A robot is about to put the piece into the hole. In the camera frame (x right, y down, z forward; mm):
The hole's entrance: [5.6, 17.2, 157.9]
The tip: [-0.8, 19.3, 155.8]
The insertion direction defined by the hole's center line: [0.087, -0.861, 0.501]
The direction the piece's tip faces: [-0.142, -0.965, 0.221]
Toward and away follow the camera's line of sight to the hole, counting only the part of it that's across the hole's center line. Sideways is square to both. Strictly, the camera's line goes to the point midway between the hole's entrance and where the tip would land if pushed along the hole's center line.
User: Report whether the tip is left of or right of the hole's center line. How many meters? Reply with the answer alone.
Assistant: Left, 0.0062 m
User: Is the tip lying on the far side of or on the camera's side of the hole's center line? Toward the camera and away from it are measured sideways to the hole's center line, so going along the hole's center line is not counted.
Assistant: Camera's side
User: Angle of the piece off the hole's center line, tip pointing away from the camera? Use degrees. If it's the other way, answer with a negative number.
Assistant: -17
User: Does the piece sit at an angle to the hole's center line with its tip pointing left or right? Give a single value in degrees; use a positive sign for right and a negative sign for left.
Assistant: -13
